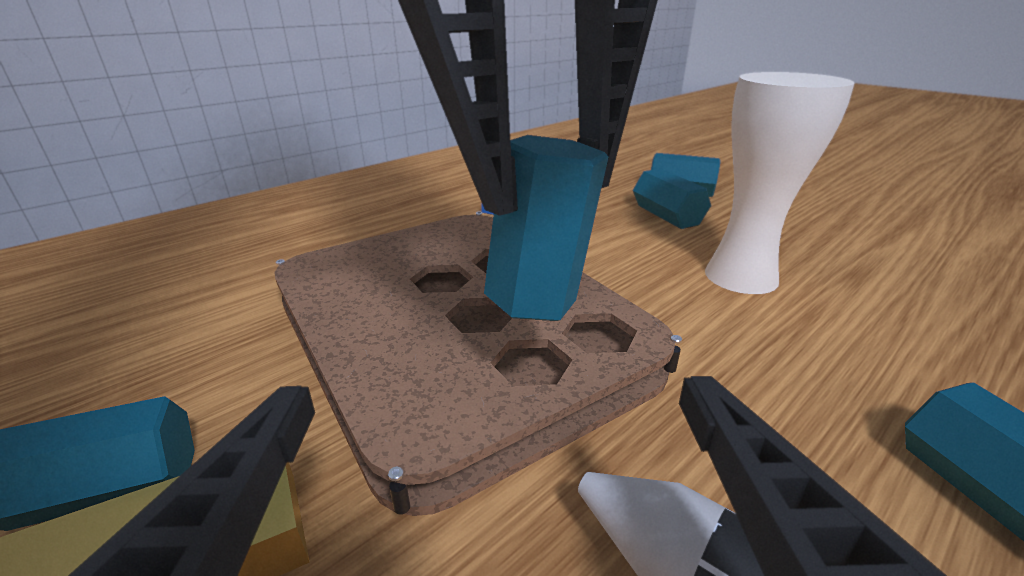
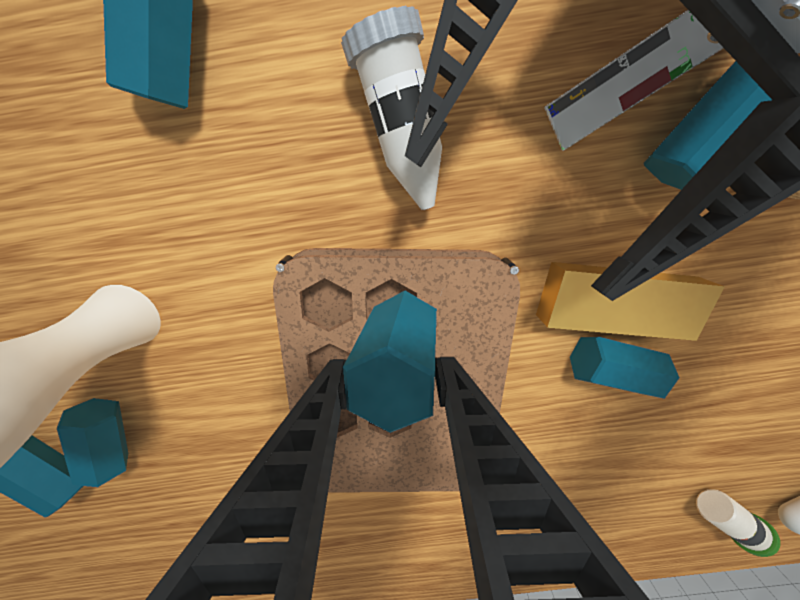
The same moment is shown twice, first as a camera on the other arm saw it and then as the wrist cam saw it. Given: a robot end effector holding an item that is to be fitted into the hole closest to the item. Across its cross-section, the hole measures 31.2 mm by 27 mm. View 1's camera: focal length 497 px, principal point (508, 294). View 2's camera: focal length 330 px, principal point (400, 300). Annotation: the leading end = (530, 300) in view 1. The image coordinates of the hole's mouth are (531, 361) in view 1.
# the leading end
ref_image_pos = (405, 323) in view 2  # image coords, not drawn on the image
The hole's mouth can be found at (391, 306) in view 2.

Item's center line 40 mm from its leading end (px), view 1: (550, 180)
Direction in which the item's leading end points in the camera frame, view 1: [-0.13, 0.87, 0.48]
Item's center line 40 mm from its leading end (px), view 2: (392, 375)
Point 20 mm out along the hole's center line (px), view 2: (391, 323)
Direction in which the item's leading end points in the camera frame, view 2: [0.12, -0.35, 0.93]
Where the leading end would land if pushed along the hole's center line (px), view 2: (403, 294)
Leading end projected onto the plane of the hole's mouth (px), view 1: (528, 377)
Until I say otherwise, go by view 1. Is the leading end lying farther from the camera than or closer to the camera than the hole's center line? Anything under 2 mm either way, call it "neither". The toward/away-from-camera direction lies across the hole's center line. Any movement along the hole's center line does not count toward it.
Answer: Closer
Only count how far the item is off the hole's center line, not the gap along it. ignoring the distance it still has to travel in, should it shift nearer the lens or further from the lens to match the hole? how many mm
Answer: further from the lens, 9.1 mm
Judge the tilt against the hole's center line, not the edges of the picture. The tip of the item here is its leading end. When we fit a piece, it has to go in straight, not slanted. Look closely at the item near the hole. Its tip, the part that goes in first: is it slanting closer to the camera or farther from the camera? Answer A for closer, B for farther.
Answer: A
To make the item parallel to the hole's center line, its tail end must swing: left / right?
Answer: Left
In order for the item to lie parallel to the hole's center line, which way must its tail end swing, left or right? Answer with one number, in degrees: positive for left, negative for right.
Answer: 7.7
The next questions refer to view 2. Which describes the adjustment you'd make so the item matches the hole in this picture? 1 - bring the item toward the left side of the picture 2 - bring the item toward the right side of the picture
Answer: 1
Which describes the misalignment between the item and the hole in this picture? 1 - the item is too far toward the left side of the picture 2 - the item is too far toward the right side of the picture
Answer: 2
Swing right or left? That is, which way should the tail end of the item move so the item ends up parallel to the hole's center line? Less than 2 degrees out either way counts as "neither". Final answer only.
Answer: Right
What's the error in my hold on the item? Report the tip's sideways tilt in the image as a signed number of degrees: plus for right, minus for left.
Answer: 7.9°
